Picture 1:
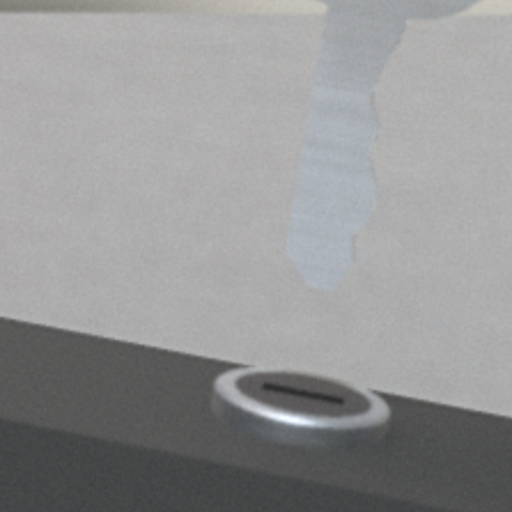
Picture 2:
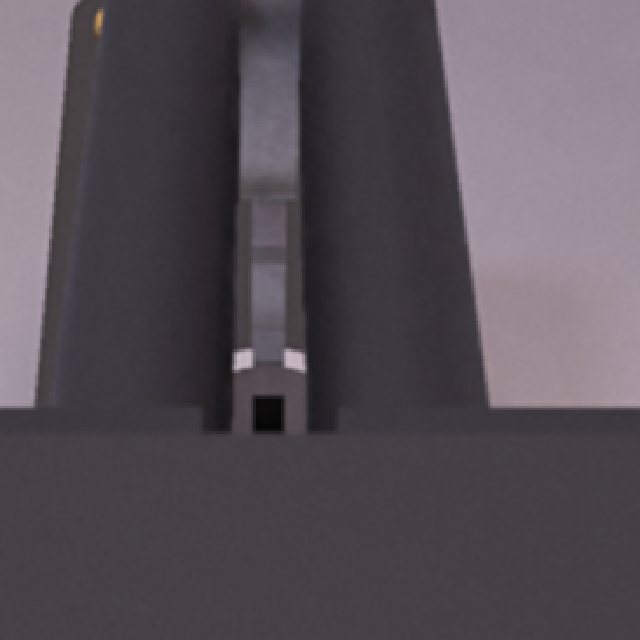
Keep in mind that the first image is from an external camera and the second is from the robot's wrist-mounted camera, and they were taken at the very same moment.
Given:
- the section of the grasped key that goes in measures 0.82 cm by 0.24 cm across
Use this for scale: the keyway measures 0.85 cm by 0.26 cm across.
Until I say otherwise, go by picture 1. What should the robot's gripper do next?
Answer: It's lined up and straight, so push it straight in.
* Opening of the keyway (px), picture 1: (303, 394)
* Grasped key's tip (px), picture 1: (321, 286)
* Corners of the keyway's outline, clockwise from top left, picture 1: (264, 382), (345, 398), (342, 405), (260, 389)
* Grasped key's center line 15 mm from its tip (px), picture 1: (347, 139)
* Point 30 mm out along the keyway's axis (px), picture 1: (354, 104)
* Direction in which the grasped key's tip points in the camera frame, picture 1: [-0.15, 0.94, 0.31]
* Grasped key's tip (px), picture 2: (268, 353)
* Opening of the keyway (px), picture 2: (268, 441)
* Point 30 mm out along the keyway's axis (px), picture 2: (268, 194)
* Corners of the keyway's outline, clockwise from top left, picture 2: (251, 395), (284, 395), (285, 489), (251, 489)
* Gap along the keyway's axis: 11.5 mm
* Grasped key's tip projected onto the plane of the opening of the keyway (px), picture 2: (268, 441)
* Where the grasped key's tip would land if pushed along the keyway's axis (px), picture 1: (302, 394)
